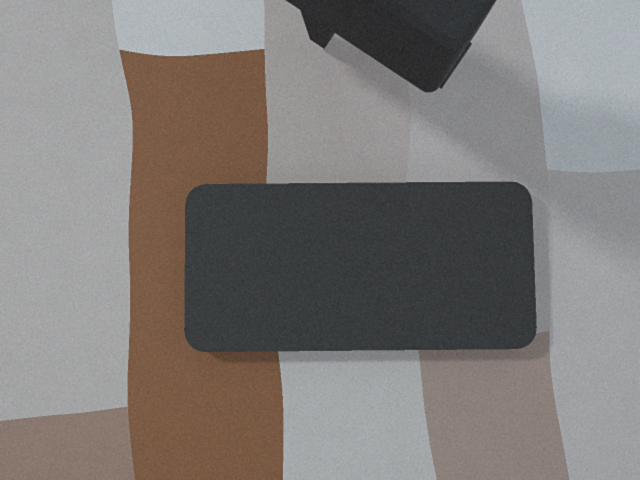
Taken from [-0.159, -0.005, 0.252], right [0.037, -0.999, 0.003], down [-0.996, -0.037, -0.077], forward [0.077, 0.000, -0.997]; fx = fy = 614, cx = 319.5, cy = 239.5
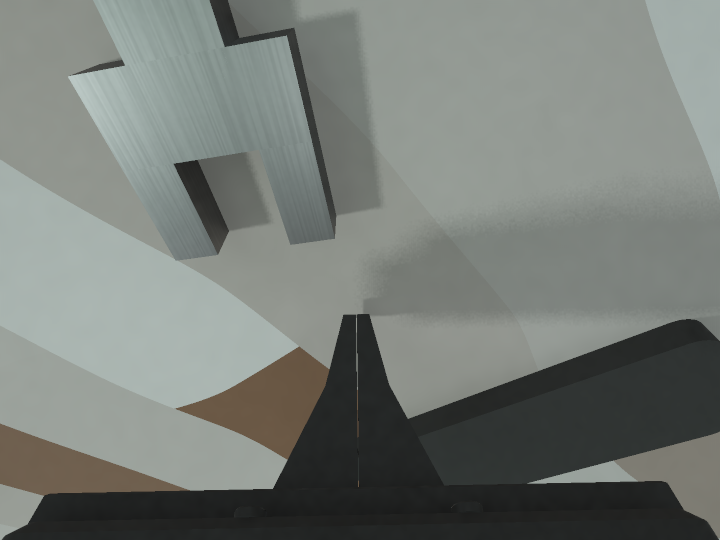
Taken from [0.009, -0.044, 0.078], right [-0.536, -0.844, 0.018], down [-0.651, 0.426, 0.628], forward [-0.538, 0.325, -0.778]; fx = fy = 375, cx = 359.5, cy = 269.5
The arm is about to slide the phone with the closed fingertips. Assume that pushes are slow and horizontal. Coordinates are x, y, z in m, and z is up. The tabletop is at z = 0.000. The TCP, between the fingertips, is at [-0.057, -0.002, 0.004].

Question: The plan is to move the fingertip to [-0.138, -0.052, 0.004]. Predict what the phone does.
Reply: It slides, and turns clockwise by about 20° (seen from above).

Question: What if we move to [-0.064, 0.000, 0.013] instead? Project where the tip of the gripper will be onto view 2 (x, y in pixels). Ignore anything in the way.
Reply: [363, 361]
